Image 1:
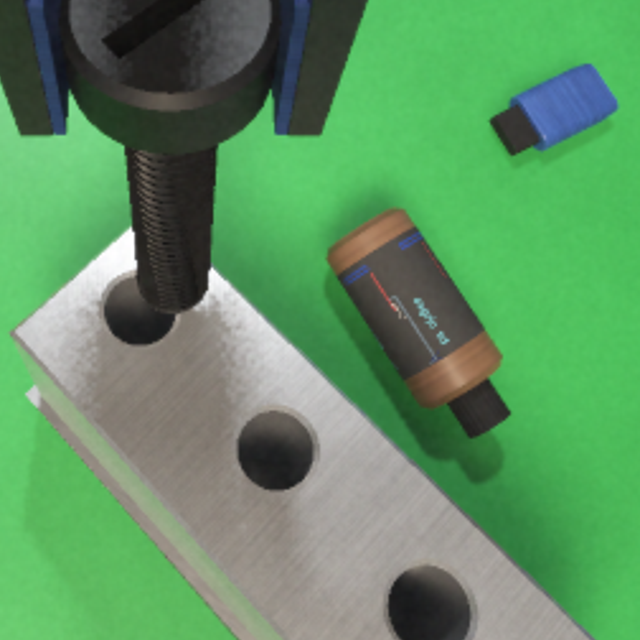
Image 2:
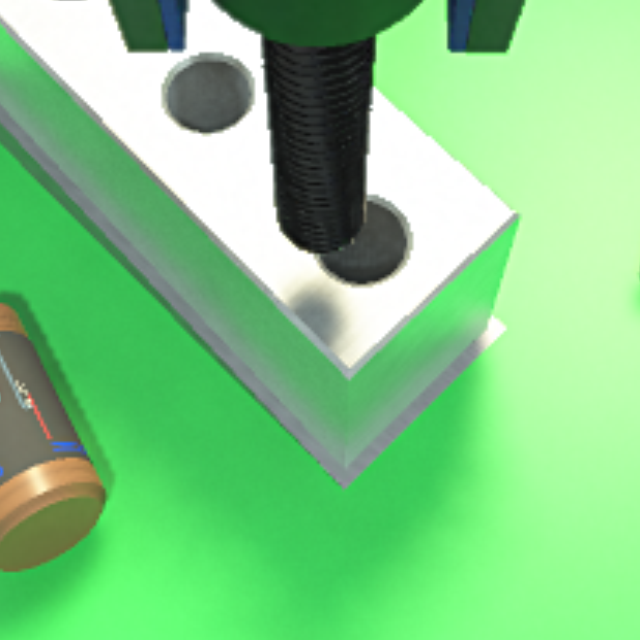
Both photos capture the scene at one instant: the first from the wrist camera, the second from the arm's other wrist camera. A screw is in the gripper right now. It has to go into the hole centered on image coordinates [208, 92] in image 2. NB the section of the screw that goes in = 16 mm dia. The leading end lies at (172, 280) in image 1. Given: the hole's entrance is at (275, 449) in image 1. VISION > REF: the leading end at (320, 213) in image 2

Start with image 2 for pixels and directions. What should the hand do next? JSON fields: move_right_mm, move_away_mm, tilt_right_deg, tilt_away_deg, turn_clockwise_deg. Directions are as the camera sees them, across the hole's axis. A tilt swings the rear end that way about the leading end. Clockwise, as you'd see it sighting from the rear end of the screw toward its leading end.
{"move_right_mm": -18.5, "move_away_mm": 34.9, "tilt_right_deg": 0, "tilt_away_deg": 2, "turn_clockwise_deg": 0}
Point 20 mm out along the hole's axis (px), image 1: (284, 430)
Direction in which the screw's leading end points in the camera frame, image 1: [0.00, 0.51, 0.86]
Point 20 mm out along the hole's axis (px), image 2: (200, 39)
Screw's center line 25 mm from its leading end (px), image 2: (319, 153)
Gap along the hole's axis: 14.7 mm
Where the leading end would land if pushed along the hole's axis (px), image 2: (320, 247)
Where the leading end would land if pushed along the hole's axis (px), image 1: (173, 301)

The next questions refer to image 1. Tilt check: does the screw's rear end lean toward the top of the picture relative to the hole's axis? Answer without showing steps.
Yes

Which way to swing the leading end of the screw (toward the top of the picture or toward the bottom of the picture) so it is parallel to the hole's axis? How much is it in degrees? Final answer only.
2.4° up
